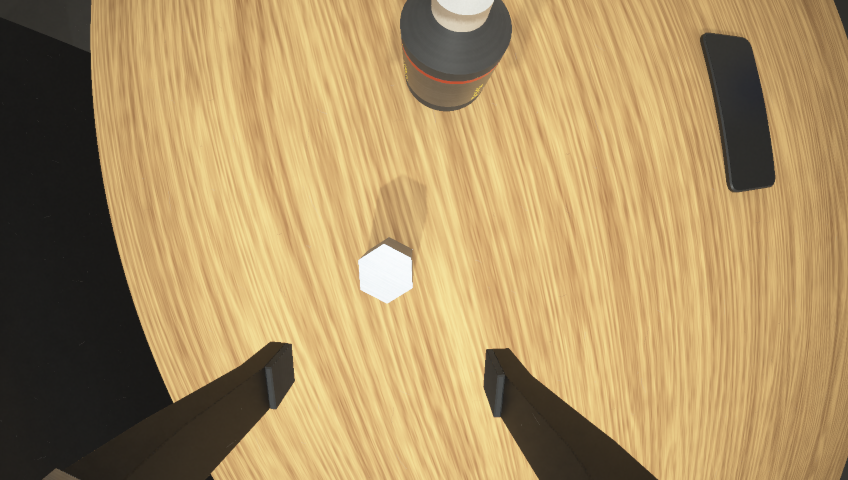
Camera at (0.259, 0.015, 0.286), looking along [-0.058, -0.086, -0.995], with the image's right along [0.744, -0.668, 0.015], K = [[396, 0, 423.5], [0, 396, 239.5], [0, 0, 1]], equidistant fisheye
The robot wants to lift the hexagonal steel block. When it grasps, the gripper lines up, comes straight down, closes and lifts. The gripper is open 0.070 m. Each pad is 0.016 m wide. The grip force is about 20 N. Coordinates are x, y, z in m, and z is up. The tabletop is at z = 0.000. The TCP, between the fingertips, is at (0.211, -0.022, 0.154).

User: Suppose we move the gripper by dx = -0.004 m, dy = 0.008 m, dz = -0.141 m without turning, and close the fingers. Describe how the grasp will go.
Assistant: It's held firmly, and lifts cleanly.

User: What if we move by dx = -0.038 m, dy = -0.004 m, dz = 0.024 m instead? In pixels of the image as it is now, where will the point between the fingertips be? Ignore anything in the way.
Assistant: (311, 464)

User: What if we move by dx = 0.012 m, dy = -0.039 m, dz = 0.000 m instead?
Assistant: (482, 415)

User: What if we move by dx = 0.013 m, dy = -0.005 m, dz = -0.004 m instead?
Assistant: (423, 350)

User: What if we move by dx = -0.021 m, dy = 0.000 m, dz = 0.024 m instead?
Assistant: (334, 434)
